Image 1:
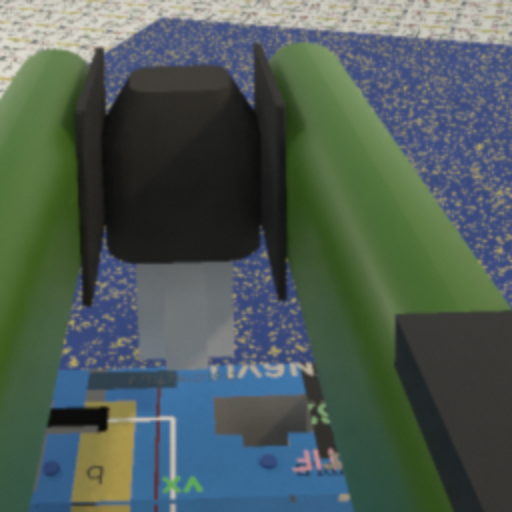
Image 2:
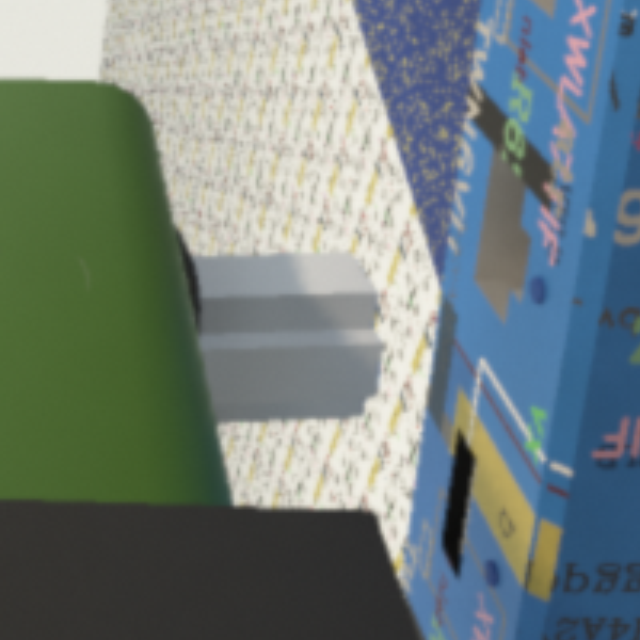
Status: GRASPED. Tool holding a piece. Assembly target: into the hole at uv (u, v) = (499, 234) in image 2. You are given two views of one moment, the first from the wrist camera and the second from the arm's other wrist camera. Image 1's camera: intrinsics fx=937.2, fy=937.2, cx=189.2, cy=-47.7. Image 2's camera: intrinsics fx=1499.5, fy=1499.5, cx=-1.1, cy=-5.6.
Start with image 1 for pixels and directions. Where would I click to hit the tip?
[186, 342]
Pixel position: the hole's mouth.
[262, 414]
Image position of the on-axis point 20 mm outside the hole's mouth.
[260, 271]
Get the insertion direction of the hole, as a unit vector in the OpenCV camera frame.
[0.02, 0.98, 0.19]
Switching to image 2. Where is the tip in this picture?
[359, 333]
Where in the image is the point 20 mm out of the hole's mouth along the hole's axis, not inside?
[251, 233]
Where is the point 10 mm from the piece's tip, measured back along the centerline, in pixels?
[240, 337]
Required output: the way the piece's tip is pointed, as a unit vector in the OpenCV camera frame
[0.99, -0.01, 0.10]
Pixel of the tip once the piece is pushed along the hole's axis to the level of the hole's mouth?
[481, 333]
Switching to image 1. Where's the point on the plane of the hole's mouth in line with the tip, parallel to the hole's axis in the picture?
[188, 413]
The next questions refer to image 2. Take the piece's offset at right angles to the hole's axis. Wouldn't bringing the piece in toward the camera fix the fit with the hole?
Yes
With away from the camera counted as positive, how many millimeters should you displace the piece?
-5.2 mm
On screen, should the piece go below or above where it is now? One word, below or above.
above
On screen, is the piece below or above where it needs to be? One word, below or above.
below
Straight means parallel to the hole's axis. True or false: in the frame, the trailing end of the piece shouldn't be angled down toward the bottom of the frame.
True
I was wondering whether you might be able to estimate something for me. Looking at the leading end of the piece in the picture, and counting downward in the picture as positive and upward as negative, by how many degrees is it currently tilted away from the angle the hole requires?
-2°
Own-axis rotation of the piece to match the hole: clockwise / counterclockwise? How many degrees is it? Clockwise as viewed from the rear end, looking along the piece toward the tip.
0°
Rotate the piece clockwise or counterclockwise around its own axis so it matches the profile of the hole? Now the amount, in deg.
0°
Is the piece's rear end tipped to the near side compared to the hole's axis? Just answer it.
Yes
